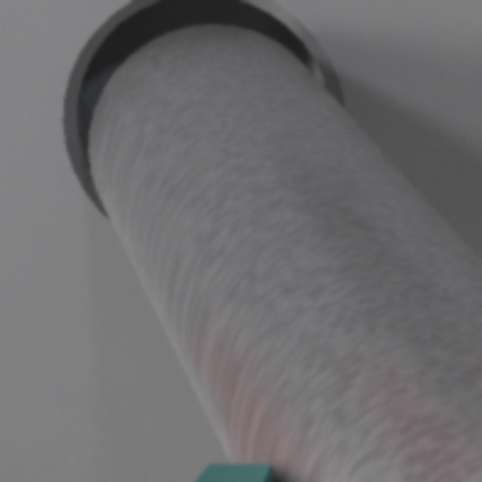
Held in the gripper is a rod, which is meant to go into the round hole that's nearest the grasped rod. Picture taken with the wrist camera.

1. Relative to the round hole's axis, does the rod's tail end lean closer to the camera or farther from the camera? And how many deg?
farther, 1 deg
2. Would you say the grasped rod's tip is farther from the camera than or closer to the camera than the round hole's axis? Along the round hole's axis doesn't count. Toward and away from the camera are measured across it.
farther
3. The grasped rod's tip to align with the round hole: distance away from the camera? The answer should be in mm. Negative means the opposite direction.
-1
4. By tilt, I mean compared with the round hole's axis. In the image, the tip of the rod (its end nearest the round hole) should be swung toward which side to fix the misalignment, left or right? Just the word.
right
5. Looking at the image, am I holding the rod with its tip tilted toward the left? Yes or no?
Yes
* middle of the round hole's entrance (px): (206, 125)
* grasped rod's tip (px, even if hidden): (209, 142)
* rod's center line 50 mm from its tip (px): (333, 325)
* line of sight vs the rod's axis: 20 deg
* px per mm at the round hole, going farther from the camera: 9.9
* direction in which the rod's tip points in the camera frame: [-0.34, -0.47, 0.81]
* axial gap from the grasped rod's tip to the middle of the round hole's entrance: 1 mm
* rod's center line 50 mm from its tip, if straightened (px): (254, 329)
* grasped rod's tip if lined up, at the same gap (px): (207, 129)
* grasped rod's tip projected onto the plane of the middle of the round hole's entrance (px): (208, 138)
